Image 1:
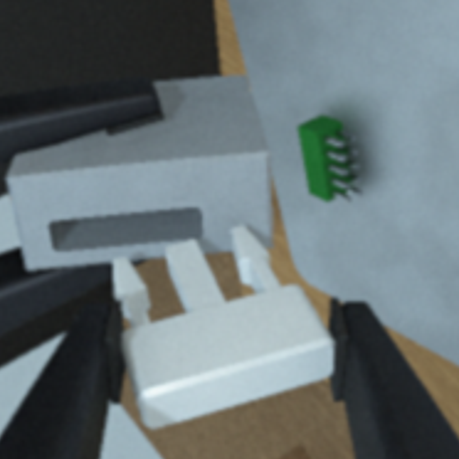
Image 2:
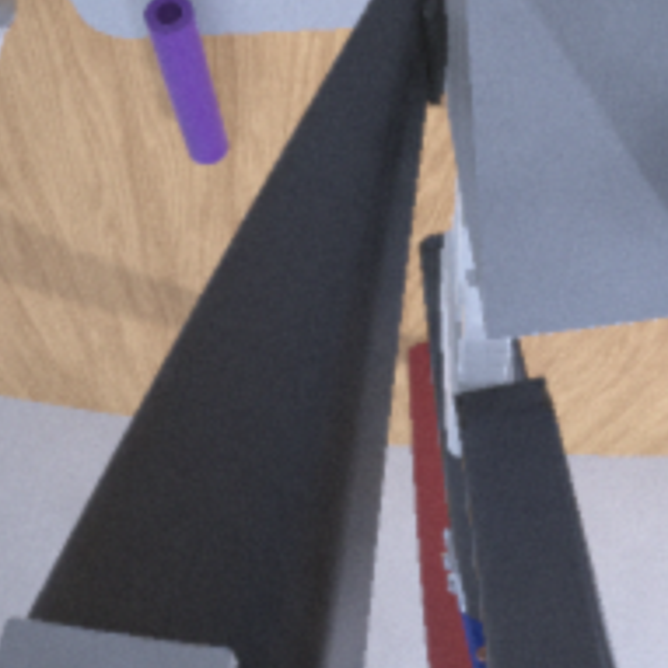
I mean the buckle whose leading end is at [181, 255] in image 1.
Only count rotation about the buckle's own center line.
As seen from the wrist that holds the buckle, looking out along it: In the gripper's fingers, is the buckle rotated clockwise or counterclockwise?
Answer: Counterclockwise

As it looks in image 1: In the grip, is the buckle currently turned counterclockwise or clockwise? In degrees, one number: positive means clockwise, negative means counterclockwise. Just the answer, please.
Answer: -6
